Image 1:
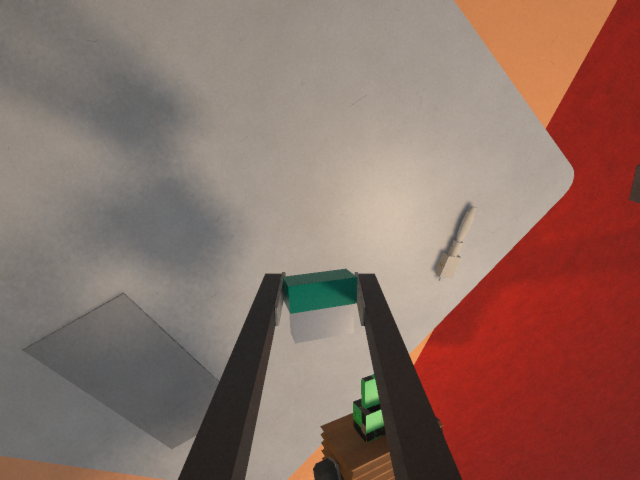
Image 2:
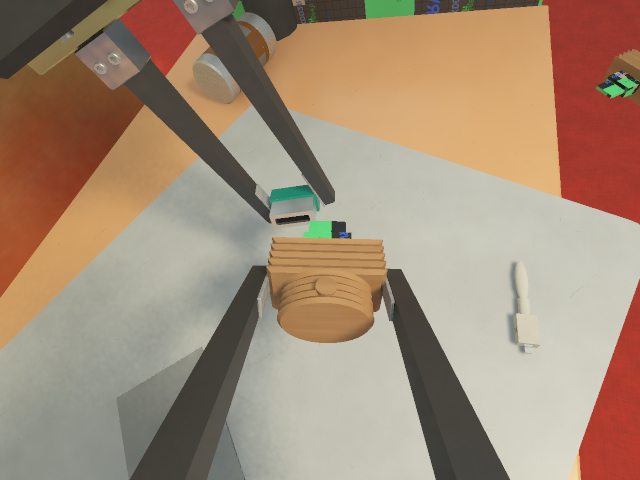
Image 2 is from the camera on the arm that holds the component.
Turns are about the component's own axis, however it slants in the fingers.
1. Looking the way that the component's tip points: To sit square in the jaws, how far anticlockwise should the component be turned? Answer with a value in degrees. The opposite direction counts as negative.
0
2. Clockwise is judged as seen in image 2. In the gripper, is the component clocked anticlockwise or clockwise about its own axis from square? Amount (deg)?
0°
